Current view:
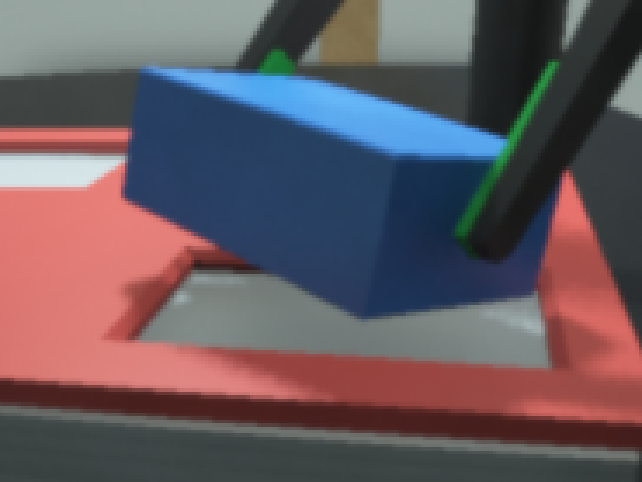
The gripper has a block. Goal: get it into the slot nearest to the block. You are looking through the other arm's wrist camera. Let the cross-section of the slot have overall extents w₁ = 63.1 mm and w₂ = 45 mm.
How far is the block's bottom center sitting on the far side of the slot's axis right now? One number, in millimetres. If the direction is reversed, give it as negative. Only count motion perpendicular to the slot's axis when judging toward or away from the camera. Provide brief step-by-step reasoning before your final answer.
Bottom at [321, 246], slot at [349, 298]
Gap along the axis ≈ 6.1 mm
Pushed straight in, it lands at [320, 281]
Its miss has a component of 16.5 px farther from the camera
Scale that way ≈ 1.92 px/mm
Offset = 16.5 / 1.92 = 8.6 mm
=> +8.6
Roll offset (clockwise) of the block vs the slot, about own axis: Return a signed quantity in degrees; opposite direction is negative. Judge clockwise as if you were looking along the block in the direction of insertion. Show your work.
Across its bottom, its midline runs from [214, 197] to [453, 308]
Matched to the slot, that would run from [154, 210] to [491, 285]
So it's rolled about 39° clockwise
=> +39
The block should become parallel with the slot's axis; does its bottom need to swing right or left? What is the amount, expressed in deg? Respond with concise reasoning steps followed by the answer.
Bottom at [321, 246]
20 mm back along its center line: [344, 129]
If it were straight, that would be at [322, 127]
The difference has a component of 21.9 px right
At about 6.22 px/mm, that's 21.9 / 6.22 = 3.5 mm
Its upper end leans asin(3.5 / 20) = 10° that way, so its bottom points left
=> 10° right
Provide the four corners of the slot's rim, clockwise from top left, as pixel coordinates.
[192, 250], [538, 269], [556, 363], [117, 335]
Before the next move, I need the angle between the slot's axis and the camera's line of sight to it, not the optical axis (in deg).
71
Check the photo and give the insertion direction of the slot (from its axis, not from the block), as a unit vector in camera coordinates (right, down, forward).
[0.00, 0.92, 0.38]
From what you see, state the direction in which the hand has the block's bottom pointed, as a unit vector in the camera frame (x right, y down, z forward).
[-0.18, 0.91, 0.37]
